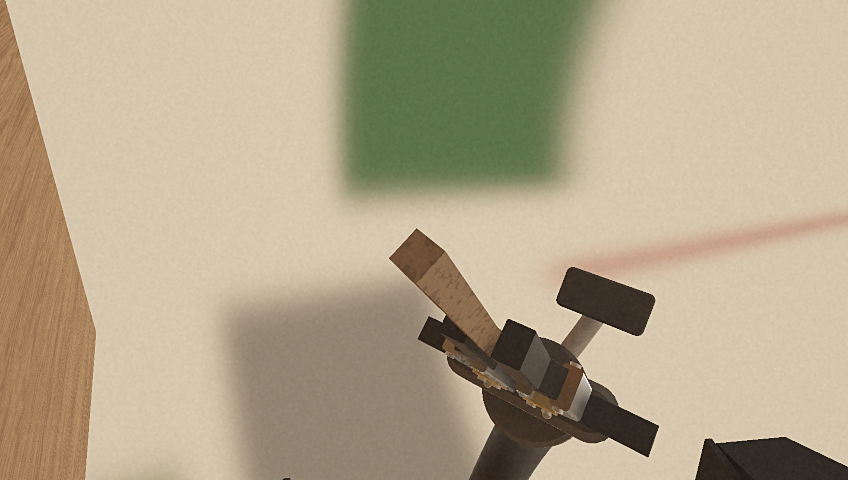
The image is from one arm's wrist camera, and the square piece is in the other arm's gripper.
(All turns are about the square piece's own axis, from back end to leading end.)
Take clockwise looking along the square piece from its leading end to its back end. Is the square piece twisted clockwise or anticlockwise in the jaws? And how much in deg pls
Clockwise, 16°

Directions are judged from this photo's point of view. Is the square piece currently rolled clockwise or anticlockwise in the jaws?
Clockwise
